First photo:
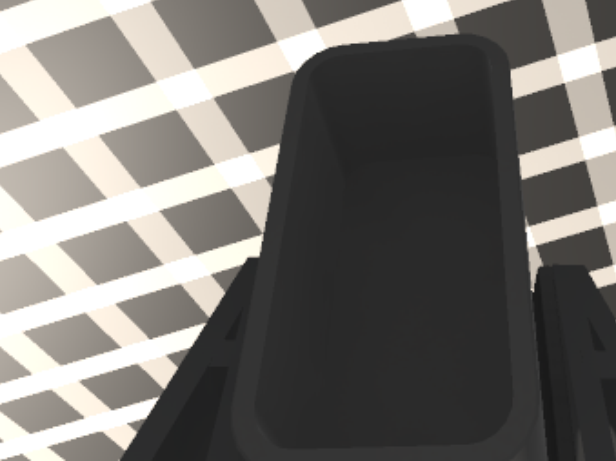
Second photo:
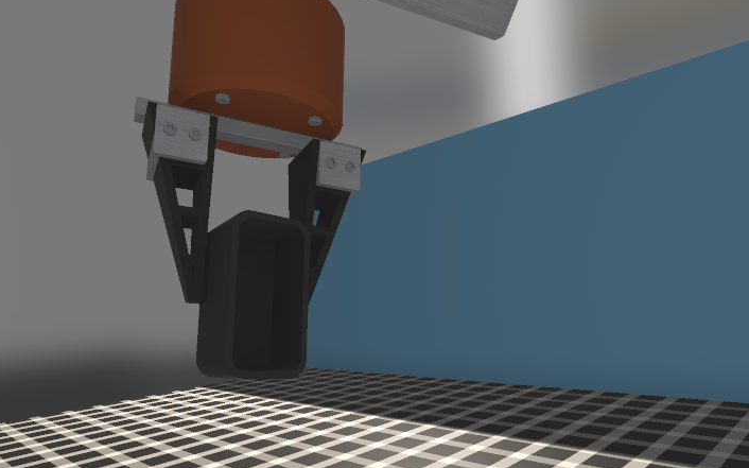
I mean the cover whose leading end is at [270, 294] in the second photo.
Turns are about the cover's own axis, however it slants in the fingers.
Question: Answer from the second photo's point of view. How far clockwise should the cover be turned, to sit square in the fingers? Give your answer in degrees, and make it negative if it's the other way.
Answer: -0.2

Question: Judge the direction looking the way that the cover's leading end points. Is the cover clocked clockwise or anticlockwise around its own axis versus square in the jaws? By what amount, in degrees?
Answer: Anticlockwise, 0.2 deg

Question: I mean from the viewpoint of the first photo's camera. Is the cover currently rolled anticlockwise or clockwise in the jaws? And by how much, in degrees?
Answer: Clockwise, 0.2 deg

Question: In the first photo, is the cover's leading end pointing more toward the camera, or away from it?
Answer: Toward
